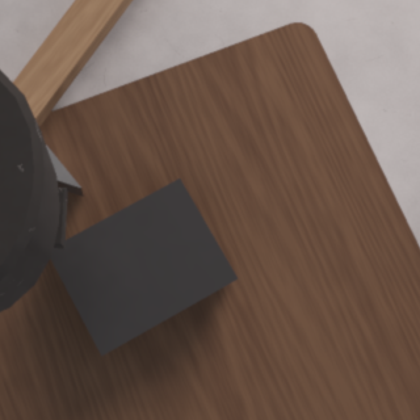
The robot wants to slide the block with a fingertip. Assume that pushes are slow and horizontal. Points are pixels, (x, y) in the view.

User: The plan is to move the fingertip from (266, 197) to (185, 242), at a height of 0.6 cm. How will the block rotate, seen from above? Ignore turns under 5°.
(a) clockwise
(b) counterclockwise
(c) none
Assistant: c

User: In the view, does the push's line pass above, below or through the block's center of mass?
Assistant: Through it

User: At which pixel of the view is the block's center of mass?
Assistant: (140, 267)
